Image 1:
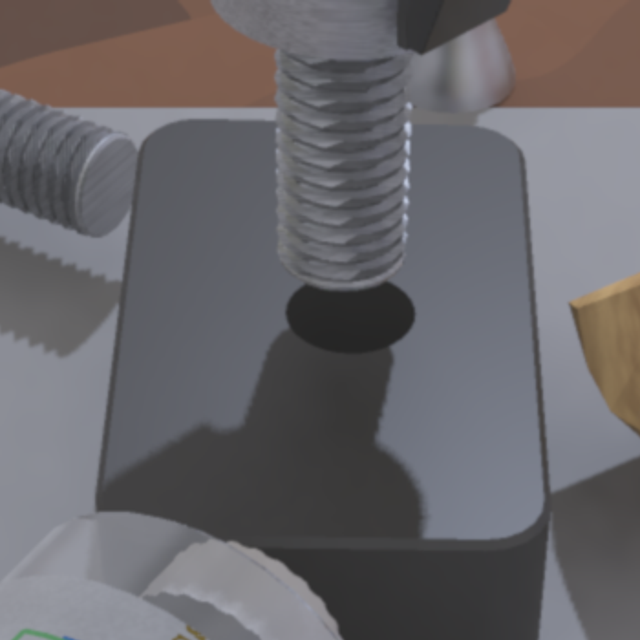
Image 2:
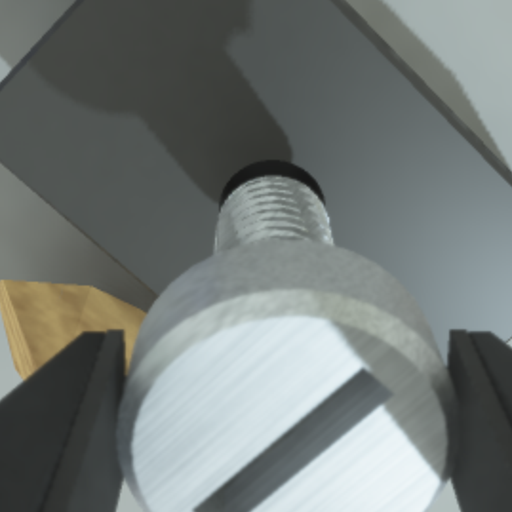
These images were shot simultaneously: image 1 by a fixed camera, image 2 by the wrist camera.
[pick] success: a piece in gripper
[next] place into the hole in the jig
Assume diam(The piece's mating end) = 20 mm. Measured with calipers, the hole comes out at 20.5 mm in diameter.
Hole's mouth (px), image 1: [350, 312]
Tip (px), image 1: [341, 257]
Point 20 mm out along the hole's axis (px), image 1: [351, 206]
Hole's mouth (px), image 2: [272, 210]
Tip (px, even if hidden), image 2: [272, 225]
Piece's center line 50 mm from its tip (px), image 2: [286, 407]
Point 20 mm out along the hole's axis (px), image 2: [273, 256]
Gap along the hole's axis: 11.7 mm
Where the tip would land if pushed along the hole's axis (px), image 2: [272, 200]
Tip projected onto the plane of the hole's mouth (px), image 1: [341, 318]

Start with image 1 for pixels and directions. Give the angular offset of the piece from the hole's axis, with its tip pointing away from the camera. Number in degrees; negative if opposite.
-2

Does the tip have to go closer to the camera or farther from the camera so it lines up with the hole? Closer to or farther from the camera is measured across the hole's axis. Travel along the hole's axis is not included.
Farther

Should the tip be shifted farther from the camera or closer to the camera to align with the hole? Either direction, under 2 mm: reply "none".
none

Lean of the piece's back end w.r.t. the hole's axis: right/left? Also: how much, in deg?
0°

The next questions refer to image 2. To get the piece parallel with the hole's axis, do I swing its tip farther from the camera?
Yes

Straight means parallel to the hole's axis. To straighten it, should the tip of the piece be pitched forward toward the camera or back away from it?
The tip should be pitched back away from the camera.
